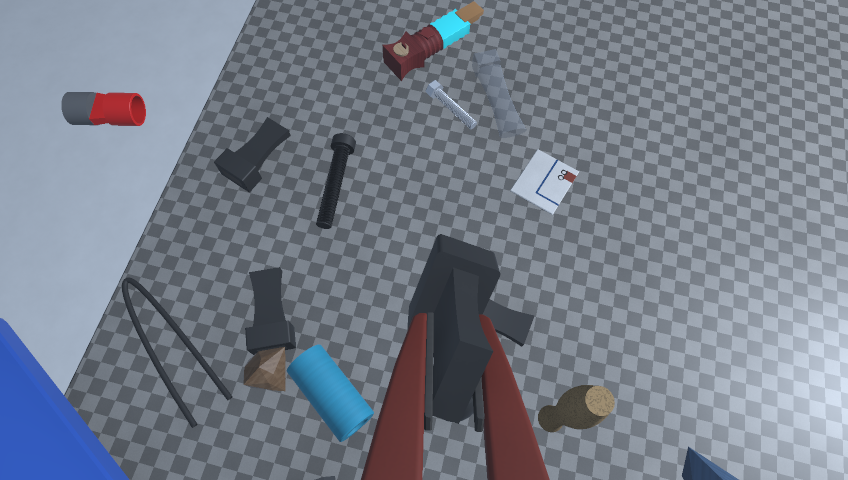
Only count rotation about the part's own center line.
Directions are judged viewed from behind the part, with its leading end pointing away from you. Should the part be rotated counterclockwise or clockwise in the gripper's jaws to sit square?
counterclockwise

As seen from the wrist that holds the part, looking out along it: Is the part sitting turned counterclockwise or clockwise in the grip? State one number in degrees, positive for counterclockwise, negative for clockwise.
-19

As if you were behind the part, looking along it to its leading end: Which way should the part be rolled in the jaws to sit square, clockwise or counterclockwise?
counterclockwise

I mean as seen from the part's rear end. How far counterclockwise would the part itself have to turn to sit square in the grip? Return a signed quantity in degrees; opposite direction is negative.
19
